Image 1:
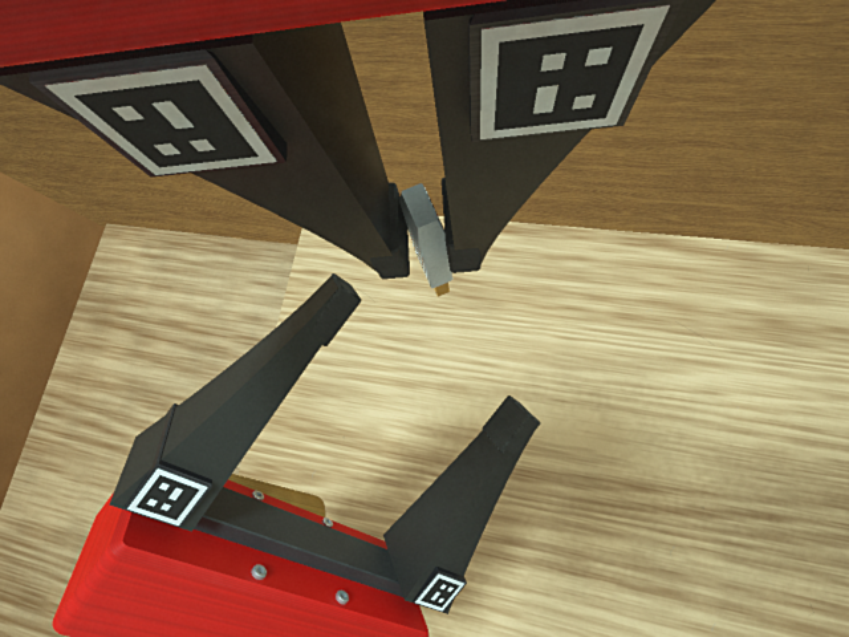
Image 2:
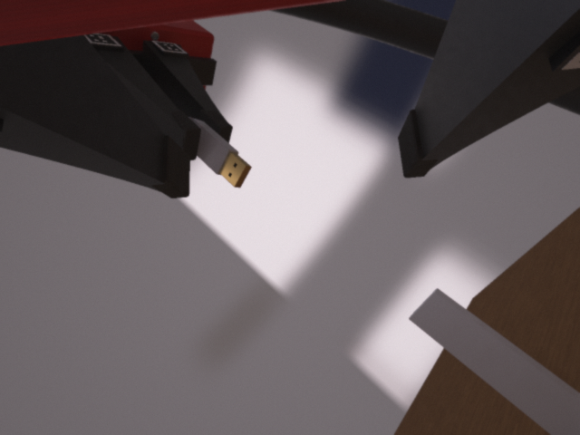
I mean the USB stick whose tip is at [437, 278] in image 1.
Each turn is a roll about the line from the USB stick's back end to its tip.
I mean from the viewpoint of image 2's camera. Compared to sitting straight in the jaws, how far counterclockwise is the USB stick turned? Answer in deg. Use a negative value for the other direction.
-19.0
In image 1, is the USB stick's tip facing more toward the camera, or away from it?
away
